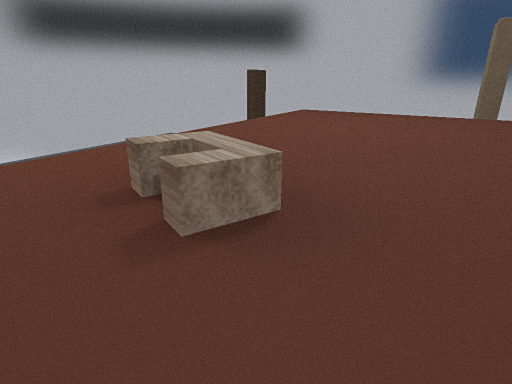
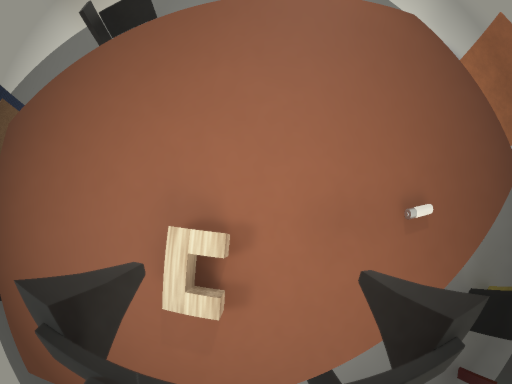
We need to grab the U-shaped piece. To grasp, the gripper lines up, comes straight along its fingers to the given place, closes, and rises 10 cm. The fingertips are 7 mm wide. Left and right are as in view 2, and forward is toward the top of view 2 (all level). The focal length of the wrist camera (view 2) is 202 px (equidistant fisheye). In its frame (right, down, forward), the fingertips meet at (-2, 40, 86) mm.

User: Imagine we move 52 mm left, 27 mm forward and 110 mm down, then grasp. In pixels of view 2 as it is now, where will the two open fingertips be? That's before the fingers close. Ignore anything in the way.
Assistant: (154, 228) and (254, 235)

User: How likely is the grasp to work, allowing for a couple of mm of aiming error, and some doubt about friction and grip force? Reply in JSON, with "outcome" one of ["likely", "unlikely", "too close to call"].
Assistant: {"outcome": "likely"}

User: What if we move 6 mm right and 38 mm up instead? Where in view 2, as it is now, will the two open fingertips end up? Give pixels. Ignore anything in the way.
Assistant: (105, 280) and (419, 284)

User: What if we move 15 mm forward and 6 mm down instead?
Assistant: (149, 240) and (353, 247)
